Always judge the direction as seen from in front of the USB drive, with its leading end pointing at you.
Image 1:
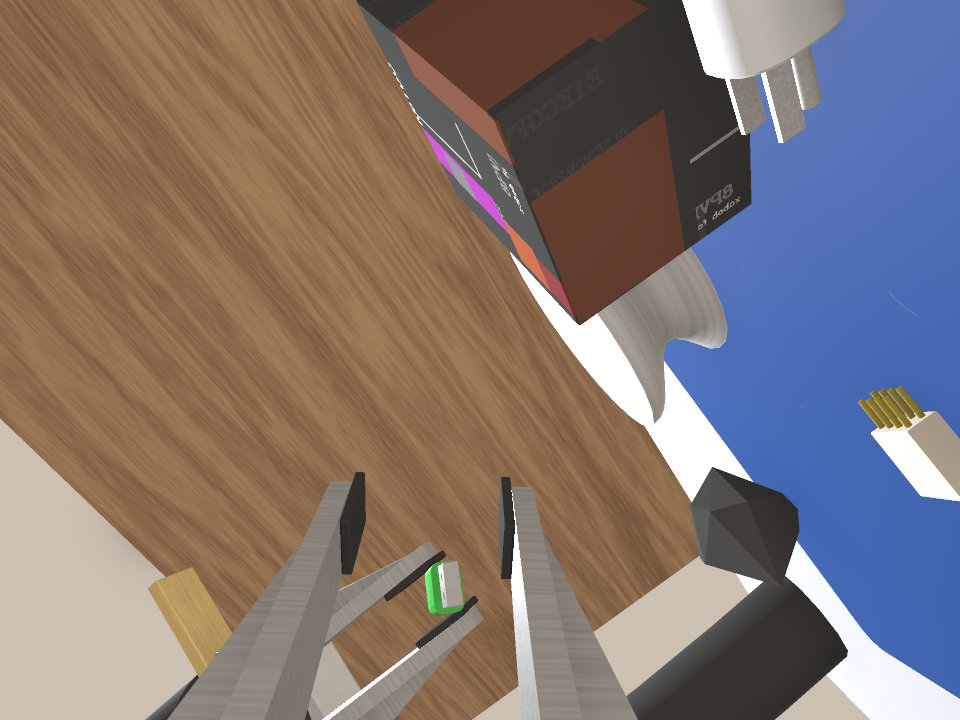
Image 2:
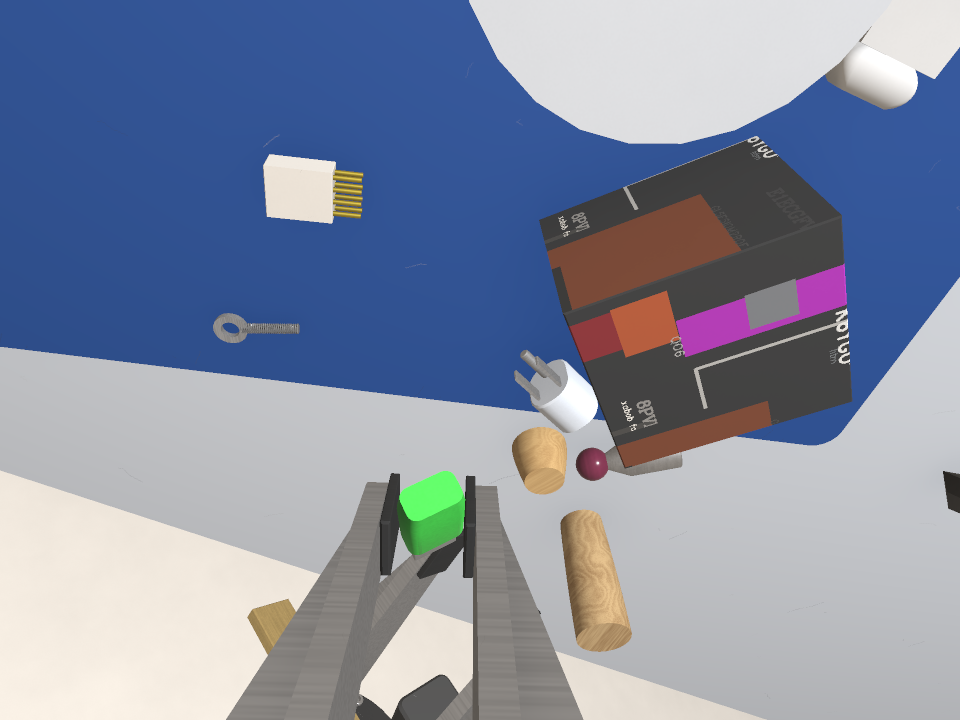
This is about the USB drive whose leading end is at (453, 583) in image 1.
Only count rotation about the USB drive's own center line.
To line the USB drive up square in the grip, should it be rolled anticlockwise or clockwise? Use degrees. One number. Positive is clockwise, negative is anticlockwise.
-29

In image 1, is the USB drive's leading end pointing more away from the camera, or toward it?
toward
